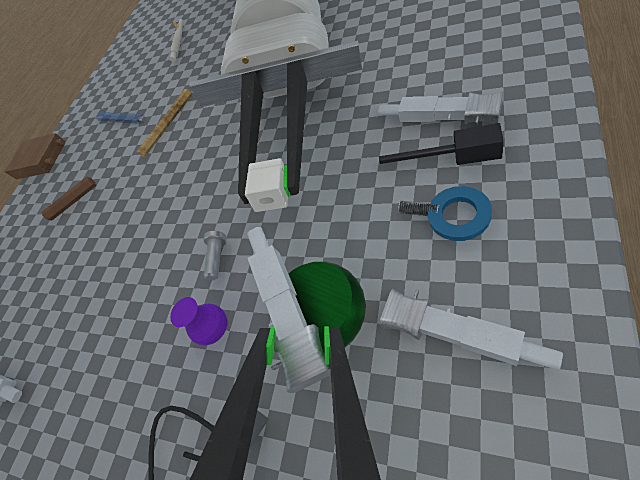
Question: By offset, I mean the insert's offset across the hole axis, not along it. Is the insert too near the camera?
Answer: Yes
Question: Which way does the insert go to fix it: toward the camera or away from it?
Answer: Away from the camera, 1.7 mm.
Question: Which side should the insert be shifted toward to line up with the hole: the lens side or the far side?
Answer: the far side
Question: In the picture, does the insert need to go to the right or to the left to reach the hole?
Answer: It needs to go to the right.
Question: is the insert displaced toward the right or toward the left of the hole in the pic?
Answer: toward the left
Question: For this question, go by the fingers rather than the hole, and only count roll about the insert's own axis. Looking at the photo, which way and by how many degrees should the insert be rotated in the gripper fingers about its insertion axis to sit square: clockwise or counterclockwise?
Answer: clockwise, 18°
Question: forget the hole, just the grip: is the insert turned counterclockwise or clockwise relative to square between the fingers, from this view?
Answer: counterclockwise
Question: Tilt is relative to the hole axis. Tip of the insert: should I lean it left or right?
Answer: Right.
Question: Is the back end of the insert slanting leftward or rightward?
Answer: It slants rightward.
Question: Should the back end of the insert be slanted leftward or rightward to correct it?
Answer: It should be slanted leftward.
